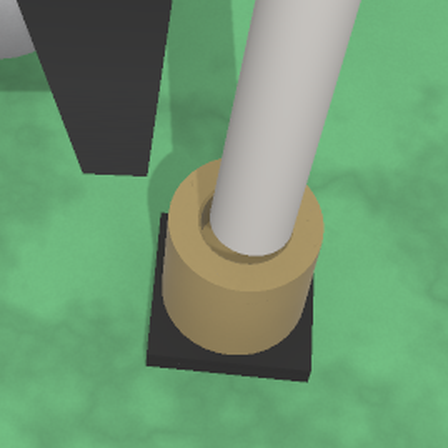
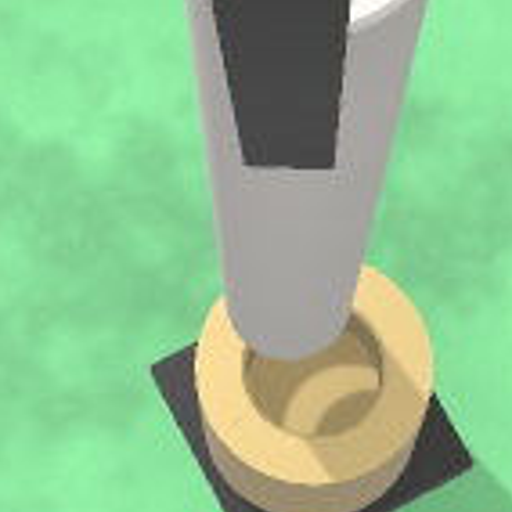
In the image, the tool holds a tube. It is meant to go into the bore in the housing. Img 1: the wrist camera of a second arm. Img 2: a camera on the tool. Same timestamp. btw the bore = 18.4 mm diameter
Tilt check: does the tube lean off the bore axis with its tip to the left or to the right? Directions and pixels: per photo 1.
Left
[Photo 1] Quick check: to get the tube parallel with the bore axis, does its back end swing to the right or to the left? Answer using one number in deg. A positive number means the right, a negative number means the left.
-2
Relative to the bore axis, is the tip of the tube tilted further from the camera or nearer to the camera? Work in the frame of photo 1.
Nearer
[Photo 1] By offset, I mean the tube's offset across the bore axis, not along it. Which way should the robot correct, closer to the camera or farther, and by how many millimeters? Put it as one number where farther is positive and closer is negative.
+6.9 mm
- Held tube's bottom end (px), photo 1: [251, 220]
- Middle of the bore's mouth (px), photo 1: [246, 221]
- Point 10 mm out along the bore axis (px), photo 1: [250, 196]
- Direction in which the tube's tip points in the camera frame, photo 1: [-0.08, 0.63, 0.78]
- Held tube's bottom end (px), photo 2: [288, 297]
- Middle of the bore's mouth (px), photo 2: [314, 366]
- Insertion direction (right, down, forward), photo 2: [-0.01, 0.28, 0.96]
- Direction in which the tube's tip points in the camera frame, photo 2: [-0.01, 0.18, 0.98]
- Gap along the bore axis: 12.6 mm
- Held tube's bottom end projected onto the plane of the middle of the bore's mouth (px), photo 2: [287, 322]
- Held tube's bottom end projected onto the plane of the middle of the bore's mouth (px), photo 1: [245, 252]
